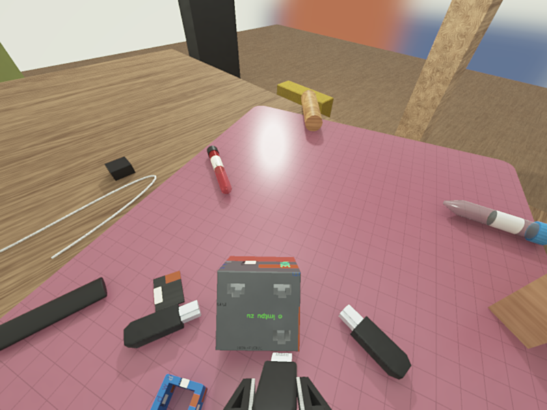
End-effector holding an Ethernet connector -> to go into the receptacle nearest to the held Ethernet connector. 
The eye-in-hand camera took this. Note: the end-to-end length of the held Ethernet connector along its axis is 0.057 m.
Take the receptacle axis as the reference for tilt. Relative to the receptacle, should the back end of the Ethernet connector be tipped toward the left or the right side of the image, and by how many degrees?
Toward the right side, 6.2 degrees

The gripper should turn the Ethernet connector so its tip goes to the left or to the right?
So the tip goes to the left.

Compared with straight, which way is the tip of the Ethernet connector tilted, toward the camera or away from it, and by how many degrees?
Away from the camera, 7.1°

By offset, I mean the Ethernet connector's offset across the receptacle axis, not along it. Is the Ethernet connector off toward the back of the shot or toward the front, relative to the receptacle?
Toward the back
